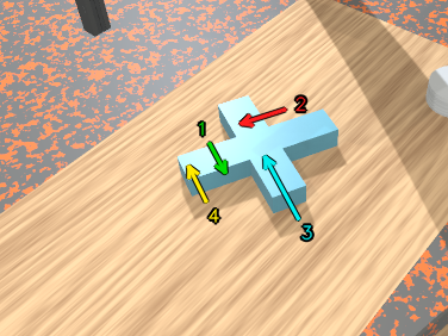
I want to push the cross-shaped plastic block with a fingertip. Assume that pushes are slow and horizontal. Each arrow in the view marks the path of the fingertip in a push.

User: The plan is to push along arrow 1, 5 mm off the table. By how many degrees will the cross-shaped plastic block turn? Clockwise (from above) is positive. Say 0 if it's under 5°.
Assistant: -20
